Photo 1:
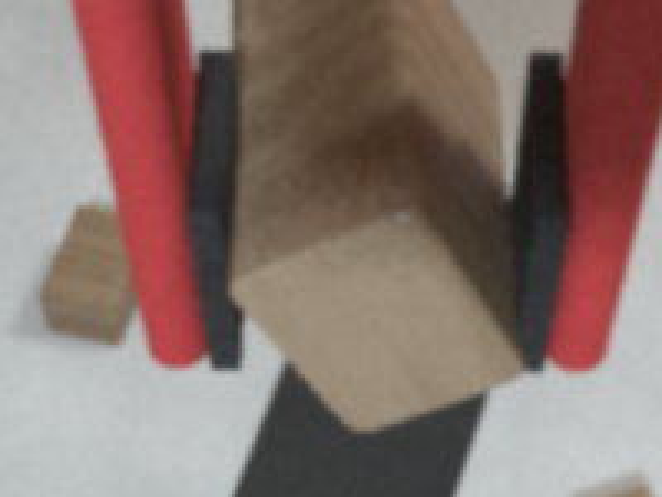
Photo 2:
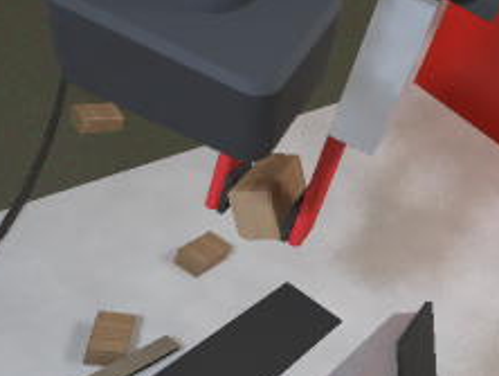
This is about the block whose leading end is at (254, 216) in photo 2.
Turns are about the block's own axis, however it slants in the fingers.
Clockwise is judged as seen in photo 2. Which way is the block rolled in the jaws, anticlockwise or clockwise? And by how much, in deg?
28° anticlockwise
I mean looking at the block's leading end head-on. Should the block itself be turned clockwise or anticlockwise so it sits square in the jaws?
clockwise
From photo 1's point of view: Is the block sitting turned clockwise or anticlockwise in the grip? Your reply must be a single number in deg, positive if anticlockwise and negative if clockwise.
28
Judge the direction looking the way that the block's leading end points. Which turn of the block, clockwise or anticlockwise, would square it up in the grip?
anticlockwise
